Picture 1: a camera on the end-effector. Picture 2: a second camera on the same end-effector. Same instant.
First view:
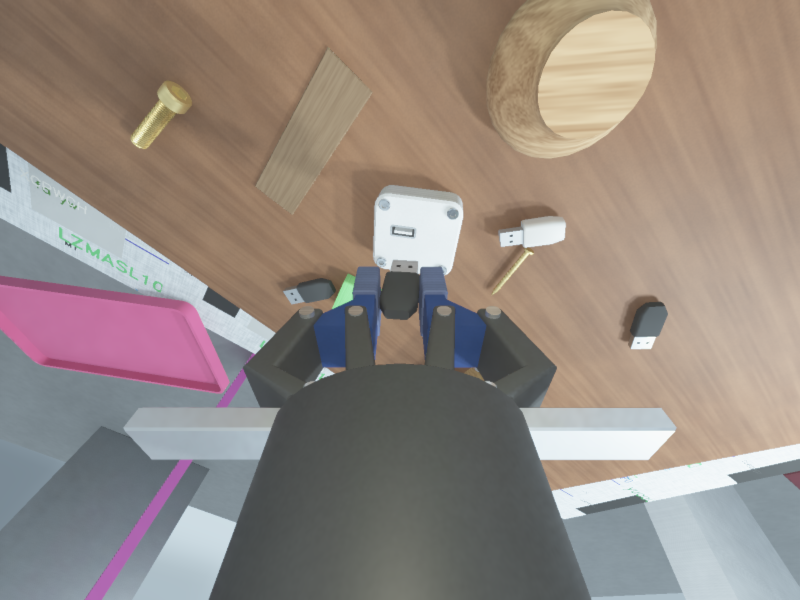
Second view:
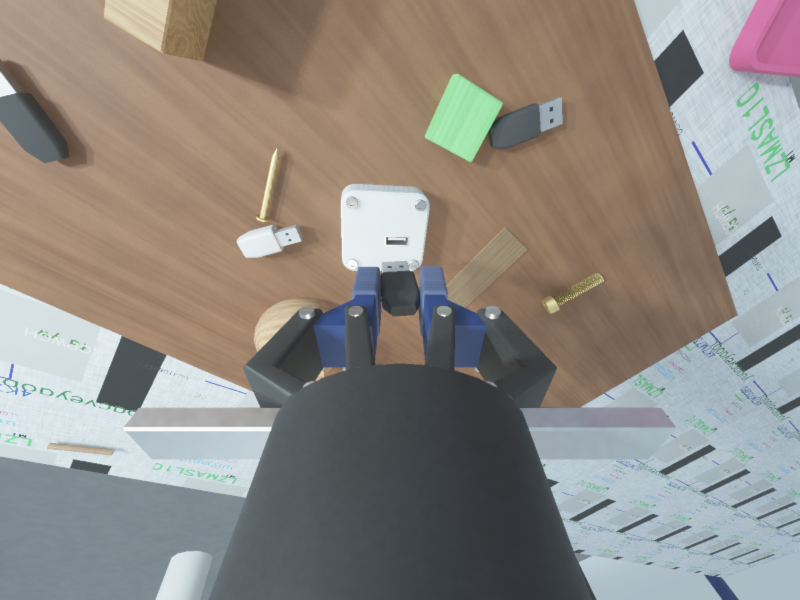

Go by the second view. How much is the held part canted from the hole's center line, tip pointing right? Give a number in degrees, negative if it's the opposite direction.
1

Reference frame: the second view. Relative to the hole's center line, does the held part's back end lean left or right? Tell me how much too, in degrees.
1 degree left

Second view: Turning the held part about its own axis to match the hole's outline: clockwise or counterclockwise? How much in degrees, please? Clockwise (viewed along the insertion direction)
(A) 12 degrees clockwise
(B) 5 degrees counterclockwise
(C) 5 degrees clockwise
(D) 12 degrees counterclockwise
C

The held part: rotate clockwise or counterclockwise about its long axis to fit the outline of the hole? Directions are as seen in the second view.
clockwise

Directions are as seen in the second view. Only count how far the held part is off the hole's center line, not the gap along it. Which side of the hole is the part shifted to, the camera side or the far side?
The camera side, 2.5 mm.

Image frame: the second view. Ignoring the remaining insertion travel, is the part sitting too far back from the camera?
No.

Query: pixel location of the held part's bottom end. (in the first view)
(405, 264)

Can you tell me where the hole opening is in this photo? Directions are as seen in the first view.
(403, 231)

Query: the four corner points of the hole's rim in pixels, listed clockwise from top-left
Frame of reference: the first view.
(392, 226), (414, 229), (413, 237), (391, 234)

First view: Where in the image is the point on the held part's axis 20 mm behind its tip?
(401, 289)

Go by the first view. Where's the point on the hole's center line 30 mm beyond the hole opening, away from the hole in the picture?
(395, 259)

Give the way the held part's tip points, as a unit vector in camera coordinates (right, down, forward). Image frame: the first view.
[0.11, -0.61, 0.78]

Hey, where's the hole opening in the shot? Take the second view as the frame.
(396, 241)

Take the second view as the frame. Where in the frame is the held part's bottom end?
(394, 265)

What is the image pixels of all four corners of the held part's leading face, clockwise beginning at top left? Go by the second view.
(381, 261), (407, 260), (407, 268), (381, 270)

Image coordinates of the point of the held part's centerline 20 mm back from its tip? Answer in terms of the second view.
(398, 288)

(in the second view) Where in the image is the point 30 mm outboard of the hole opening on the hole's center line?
(404, 266)

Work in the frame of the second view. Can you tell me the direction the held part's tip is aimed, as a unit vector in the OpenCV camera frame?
[-0.11, -0.56, 0.82]

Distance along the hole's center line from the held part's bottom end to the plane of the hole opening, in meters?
0.0308 m

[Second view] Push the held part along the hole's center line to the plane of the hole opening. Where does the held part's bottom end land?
(387, 239)

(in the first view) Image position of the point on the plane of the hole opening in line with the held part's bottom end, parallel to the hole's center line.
(412, 234)
